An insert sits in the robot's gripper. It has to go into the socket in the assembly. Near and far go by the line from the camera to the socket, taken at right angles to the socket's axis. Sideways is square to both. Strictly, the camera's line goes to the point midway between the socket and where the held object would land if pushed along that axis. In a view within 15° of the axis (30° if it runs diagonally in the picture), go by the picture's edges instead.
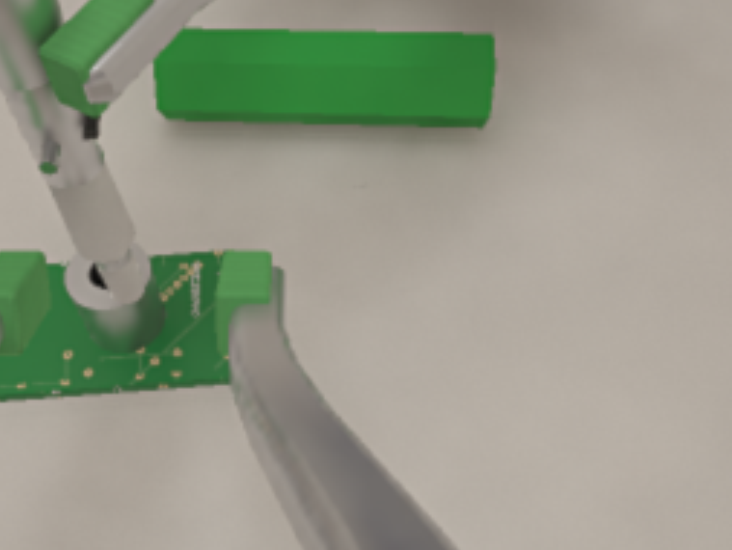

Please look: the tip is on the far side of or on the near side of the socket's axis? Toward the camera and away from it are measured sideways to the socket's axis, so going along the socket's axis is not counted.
Near side
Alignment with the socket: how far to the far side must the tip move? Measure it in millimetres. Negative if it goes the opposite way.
6.9
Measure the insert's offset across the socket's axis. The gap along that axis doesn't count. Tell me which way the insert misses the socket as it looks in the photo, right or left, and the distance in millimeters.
Right, 2.1 millimeters
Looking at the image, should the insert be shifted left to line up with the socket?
Yes
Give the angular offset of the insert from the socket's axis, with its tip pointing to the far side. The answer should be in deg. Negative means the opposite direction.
-2
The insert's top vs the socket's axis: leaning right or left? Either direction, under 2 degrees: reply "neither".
neither
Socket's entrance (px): [107, 272]
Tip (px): [128, 289]
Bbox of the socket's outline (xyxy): [88, 256, 126, 289]
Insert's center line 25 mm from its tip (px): [87, 196]
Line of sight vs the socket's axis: 36 degrees
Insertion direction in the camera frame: [0.04, 0.51, 0.86]
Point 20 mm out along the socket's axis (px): [78, 203]
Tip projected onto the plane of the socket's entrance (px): [131, 298]
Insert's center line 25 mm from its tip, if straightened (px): [92, 198]
